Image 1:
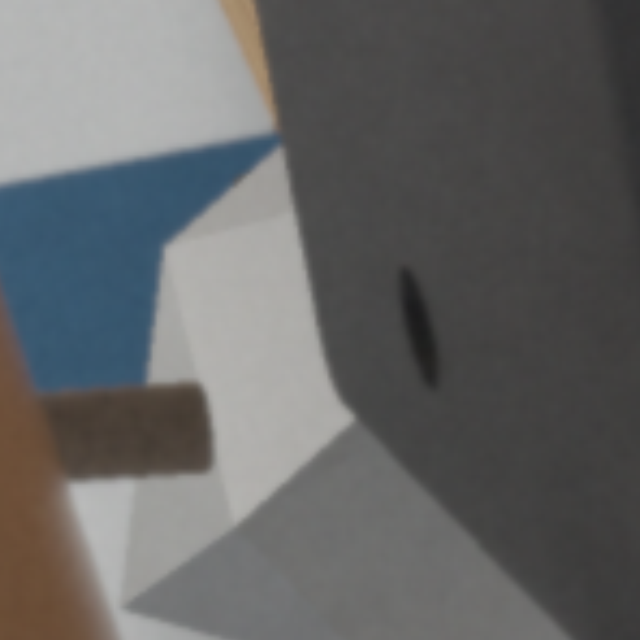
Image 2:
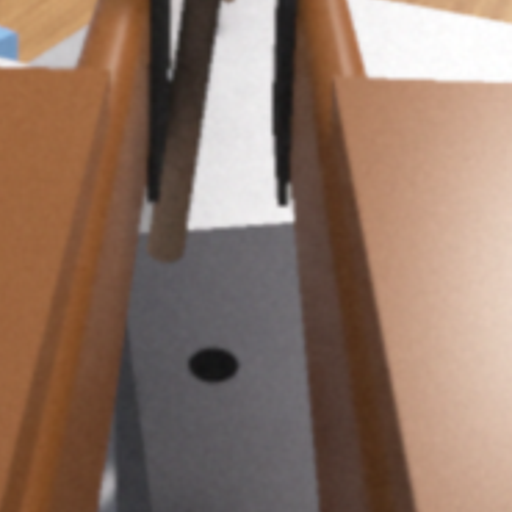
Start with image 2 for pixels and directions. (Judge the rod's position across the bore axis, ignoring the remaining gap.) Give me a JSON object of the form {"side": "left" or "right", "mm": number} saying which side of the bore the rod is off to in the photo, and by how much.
{"side": "left", "mm": 5.9}
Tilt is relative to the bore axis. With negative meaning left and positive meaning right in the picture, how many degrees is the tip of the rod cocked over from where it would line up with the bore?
-7°
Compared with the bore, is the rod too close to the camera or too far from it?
Too far
